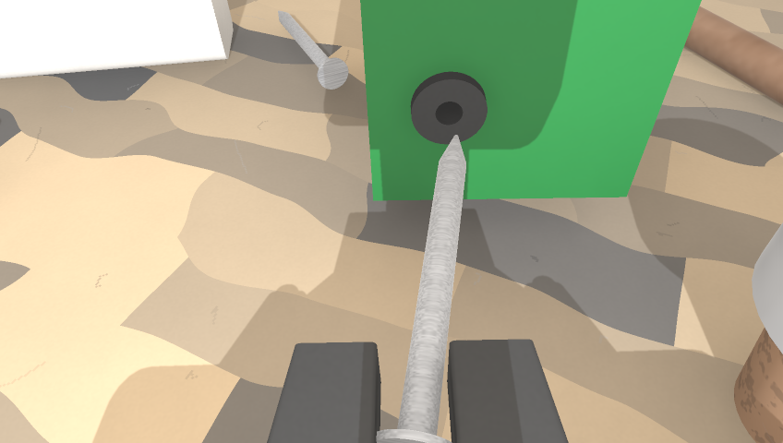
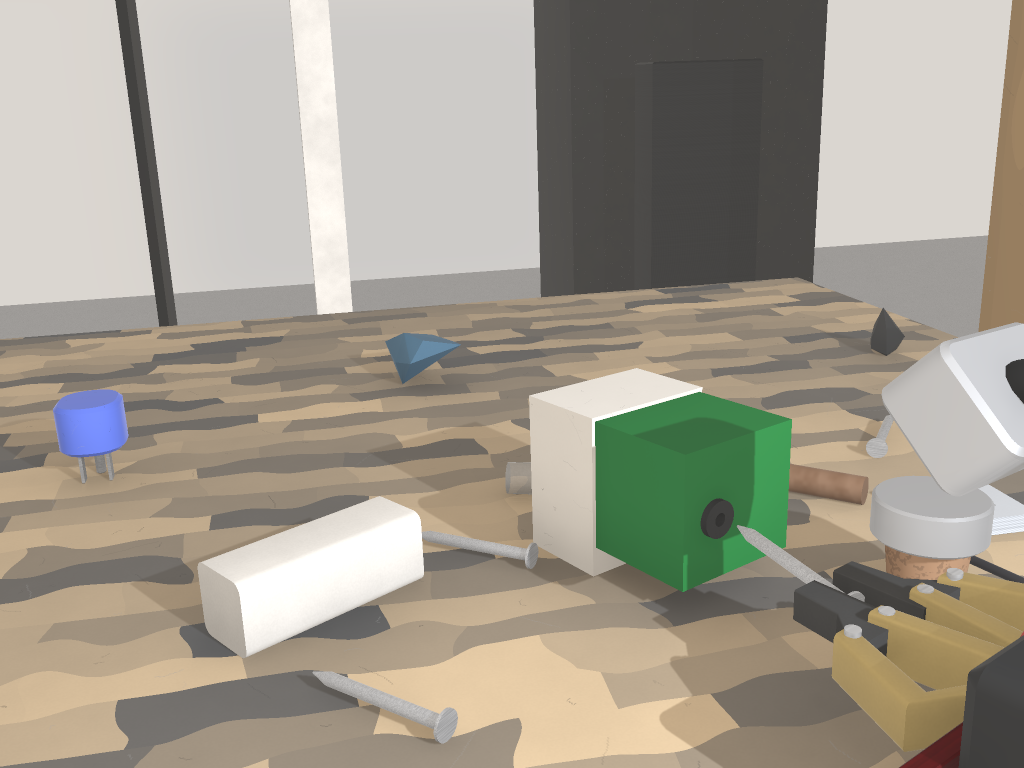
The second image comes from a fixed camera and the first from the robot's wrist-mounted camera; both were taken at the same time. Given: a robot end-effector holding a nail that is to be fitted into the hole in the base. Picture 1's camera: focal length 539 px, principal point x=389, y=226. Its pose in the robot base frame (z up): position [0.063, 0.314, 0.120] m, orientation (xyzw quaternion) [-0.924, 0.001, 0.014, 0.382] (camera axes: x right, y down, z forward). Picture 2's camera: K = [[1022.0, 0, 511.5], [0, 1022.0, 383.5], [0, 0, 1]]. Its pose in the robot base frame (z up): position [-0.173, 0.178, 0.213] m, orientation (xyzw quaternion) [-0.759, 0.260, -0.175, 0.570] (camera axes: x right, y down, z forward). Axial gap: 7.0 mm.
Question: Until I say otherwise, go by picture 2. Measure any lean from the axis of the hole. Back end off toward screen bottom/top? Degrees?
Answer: Toward screen bottom, 9.9°
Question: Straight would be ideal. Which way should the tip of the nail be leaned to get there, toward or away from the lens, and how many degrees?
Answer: Toward the lens, 4.8°
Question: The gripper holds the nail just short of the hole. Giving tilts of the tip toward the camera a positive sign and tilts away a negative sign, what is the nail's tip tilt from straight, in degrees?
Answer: -4.8°
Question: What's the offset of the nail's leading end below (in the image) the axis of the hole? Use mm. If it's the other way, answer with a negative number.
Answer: 0
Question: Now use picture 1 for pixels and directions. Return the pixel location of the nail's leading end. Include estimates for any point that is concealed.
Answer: x=456, y=136
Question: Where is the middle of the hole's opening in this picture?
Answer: x=449, y=113
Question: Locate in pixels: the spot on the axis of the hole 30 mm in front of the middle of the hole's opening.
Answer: x=463, y=231
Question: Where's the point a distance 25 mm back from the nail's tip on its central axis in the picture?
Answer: x=440, y=252
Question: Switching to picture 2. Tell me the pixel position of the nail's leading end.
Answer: x=737, y=525
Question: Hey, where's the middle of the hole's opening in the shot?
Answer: x=720, y=519
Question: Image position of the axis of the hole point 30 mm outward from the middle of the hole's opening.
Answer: x=790, y=549
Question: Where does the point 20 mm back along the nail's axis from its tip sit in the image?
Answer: x=777, y=554
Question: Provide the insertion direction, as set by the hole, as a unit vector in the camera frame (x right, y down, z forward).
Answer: [-0.59, -0.21, 0.78]
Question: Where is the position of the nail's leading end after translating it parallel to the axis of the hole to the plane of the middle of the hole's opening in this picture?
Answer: x=721, y=519
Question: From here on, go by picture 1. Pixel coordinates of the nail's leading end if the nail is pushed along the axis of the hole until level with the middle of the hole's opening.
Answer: x=453, y=113
